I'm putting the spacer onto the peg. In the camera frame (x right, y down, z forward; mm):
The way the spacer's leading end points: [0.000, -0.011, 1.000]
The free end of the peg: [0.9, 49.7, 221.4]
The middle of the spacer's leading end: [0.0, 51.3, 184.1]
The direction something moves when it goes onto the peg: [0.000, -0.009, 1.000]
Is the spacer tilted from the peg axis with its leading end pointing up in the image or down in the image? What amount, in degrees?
0 degrees
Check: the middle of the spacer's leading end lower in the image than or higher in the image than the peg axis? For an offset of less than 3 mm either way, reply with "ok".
ok
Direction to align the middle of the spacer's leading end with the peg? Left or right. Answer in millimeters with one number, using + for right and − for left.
0.9
